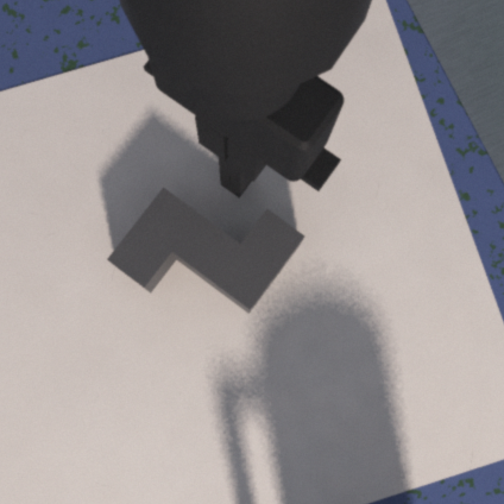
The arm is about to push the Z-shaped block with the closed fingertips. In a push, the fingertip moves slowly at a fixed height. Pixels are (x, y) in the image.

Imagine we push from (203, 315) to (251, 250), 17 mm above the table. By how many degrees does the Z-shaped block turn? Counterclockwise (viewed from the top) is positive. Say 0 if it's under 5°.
42
